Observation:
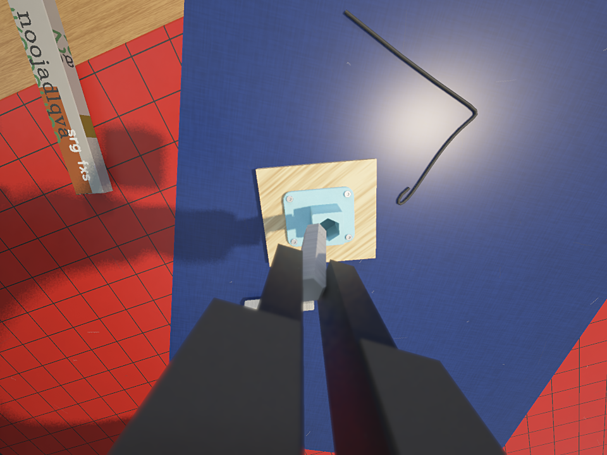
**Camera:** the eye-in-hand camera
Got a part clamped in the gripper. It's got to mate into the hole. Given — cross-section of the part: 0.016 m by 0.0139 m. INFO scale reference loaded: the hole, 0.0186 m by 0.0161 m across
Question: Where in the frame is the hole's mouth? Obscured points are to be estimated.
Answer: (328, 229)

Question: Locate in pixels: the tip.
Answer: (315, 232)

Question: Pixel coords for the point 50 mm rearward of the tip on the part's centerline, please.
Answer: (310, 268)

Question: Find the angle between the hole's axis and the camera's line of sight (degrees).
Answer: 21°

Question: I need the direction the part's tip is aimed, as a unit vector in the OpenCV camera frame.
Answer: [0.09, -0.36, 0.93]

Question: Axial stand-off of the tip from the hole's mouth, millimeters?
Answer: 9.8 mm

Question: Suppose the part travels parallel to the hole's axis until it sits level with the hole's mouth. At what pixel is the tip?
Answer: (314, 227)

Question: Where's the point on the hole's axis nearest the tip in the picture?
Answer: (330, 234)

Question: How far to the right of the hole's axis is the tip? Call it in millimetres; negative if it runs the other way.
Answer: -9.9

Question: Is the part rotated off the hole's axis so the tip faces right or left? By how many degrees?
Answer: right, 6°

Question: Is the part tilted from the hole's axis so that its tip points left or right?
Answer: right

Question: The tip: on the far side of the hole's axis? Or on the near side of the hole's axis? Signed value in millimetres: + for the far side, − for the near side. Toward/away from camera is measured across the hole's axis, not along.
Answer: -4.3

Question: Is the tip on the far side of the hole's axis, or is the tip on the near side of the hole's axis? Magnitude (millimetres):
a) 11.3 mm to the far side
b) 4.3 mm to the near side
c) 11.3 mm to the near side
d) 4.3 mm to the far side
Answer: b

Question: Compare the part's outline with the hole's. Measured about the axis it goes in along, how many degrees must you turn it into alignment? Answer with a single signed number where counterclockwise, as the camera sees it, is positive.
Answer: +23 degrees

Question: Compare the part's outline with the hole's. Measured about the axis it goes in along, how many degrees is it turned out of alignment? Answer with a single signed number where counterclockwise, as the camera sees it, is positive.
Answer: -23 degrees

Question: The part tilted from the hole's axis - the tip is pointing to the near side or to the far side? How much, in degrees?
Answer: near side, 1°
